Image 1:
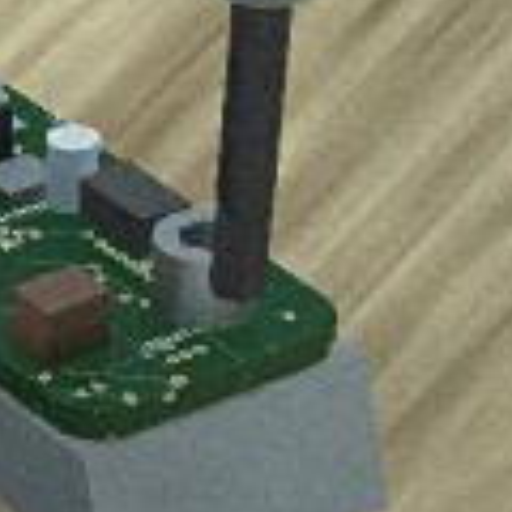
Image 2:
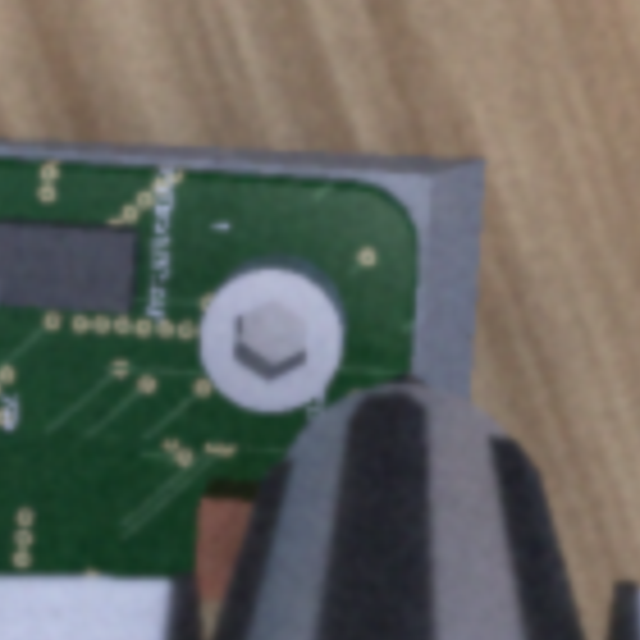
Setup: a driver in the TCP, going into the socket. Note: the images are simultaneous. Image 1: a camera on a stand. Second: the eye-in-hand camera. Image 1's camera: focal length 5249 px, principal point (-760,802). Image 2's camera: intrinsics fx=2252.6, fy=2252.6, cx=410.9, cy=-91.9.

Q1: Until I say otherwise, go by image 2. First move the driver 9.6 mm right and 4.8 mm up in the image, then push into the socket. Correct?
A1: No. That move goes the wrong way. Swing the driver's tail end 2° down in the image, pivoting on its tip. Roll it 3° clockwise, as seen from its tail end. Move the driver 9.6 mm left and 4.8 mm up in the image. Then push it straight in.
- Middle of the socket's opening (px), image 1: (206,235)
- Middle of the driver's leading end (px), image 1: (236,290)
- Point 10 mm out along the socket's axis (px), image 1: (211,142)
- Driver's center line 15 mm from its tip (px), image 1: (249,146)
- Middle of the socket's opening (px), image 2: (270,340)
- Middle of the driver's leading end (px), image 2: (405,408)
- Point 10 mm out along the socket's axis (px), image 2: (261,368)
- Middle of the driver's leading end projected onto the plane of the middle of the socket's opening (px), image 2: (405,407)
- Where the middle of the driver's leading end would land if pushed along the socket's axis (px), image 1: (236,292)
